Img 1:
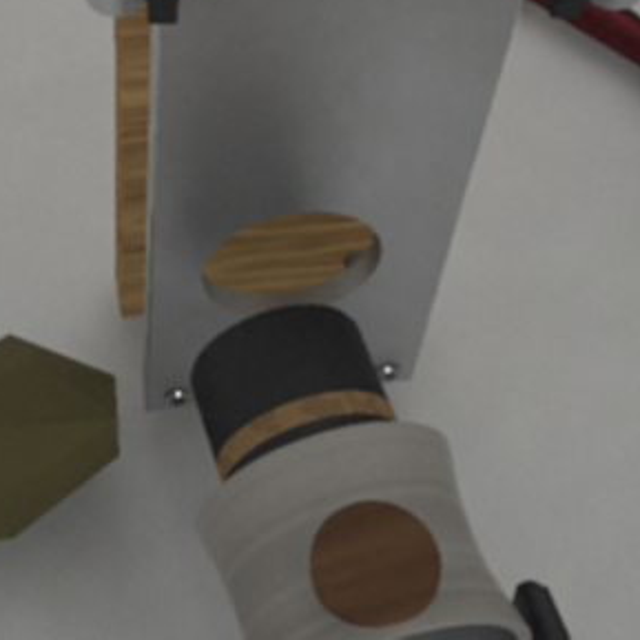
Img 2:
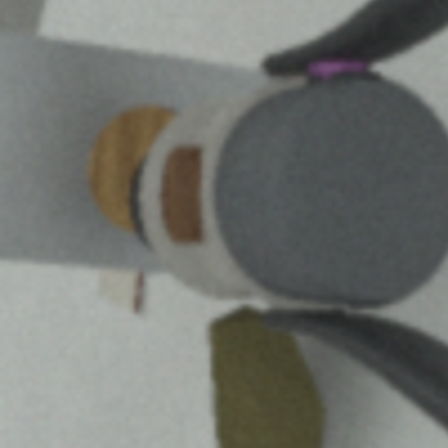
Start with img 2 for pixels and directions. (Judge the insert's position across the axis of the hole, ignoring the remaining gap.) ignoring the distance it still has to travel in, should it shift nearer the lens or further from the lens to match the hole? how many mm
nearer the lens, 5.1 mm
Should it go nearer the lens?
Yes
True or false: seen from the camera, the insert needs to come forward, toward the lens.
True
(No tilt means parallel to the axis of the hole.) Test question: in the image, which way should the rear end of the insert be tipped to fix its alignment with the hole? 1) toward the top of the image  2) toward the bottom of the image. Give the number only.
2
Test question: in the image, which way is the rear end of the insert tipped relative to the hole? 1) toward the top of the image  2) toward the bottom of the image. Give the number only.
1
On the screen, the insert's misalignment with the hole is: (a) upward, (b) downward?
(b) downward
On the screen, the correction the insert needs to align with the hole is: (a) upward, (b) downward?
(a) upward
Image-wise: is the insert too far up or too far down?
Too far down
